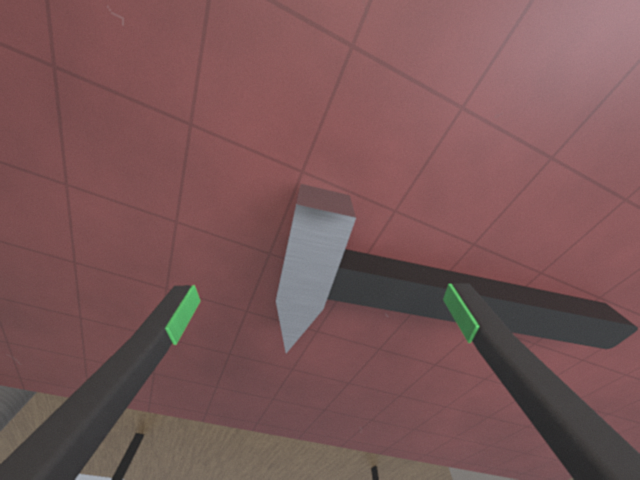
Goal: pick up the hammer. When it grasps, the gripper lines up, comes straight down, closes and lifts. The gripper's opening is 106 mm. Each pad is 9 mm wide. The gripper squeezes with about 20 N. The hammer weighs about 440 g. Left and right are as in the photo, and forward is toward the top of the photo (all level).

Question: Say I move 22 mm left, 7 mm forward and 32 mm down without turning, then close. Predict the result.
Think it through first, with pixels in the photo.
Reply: Open fingertips: [177, 240] and [381, 238]
Their height above the table: 8 mm
Way in: clear.
The fingers overlap it by 17 mm from their tips.
Width at the pads: 25 mm
Once gripped, the pads press on it head-on.
Weight: about 440 g
Center of mass: [329, 271], 19 mm horizontally from the middle of where it's gripped
The pads can hold that.
Answer: It's held firmly, and lifts cleanly.
